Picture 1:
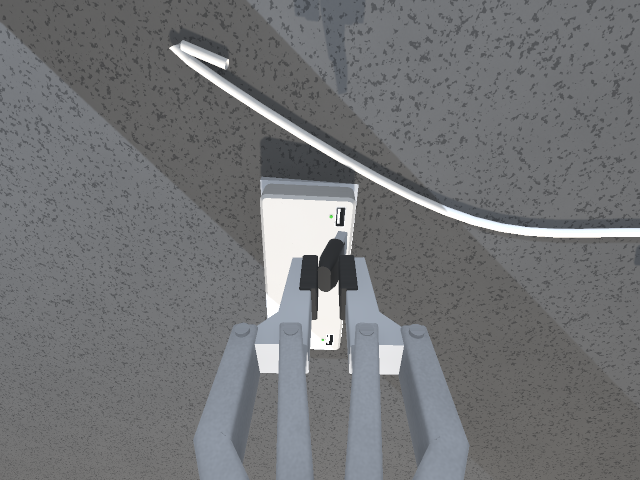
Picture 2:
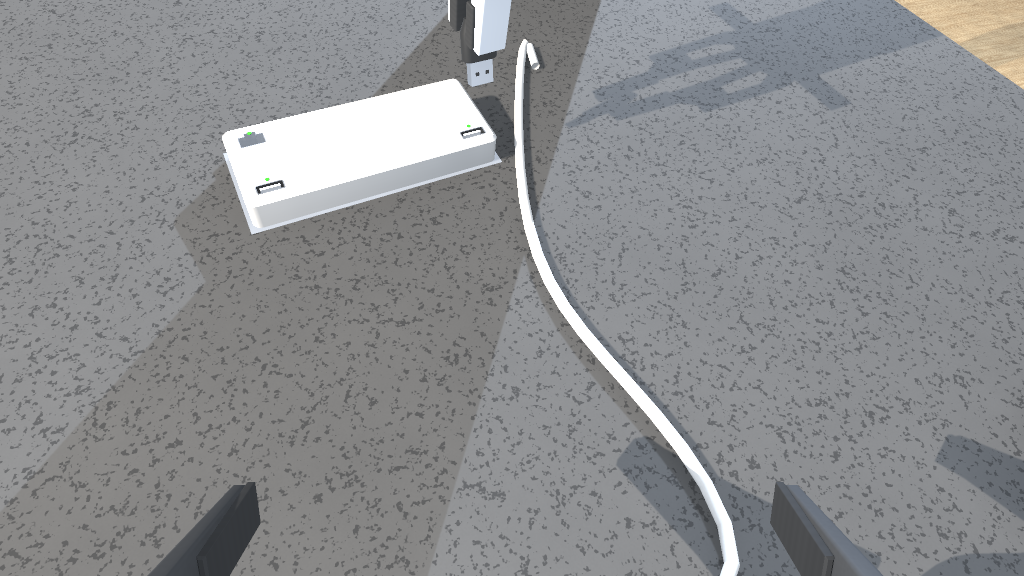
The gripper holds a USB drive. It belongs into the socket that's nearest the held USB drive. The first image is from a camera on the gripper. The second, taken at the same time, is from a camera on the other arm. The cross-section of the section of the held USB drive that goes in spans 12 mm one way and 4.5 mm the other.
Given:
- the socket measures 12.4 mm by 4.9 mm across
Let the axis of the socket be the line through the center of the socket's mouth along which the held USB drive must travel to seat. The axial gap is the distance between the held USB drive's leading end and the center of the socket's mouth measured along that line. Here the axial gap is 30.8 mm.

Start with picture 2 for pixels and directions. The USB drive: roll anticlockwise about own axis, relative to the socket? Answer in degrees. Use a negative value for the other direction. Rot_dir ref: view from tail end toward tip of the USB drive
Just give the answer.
3
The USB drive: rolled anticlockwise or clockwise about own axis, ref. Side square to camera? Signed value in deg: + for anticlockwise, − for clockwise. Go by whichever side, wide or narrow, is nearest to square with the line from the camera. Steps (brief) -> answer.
Across its tip, its midline runs from (469, 85) to (491, 80)
Square to the camera, that would run from (468, 83) to (492, 82)
So it's rolled about 27° anticlockwise
Answer: 27
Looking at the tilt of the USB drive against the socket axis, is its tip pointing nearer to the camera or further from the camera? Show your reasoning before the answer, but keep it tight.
If it were straight, the USB drive would be seen about 52° from end-on
It's seen about 68° from end-on
Its tail end leans 68 - 52 = 16° further from the camera, so its tip points nearer to the camera
Answer: Nearer
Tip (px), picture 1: (342, 241)
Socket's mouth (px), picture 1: (340, 217)
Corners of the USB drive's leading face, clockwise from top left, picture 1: (338, 230), (347, 231), (346, 252), (337, 251)
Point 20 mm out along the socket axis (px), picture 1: (341, 235)
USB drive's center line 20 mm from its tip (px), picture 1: (331, 264)
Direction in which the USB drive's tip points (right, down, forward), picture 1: [0.31, -0.48, 0.82]
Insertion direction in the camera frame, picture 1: [0.03, -0.54, 0.84]
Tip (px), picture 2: (480, 82)
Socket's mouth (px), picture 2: (472, 132)
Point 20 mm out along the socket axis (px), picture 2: (474, 102)
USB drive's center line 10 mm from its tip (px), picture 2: (479, 62)
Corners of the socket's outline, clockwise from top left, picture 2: (460, 132), (481, 126), (485, 132), (463, 138)
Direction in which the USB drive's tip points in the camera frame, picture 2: [0.01, 0.77, 0.64]
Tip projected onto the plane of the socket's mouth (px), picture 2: (477, 131)
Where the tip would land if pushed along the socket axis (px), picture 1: (340, 212)
